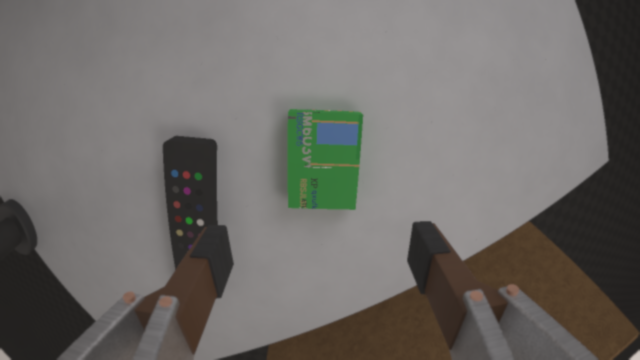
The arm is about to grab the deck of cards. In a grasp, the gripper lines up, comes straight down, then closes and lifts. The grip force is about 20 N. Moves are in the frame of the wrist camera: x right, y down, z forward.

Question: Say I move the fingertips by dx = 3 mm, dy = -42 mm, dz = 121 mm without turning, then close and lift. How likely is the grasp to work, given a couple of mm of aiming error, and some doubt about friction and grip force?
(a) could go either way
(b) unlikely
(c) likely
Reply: a
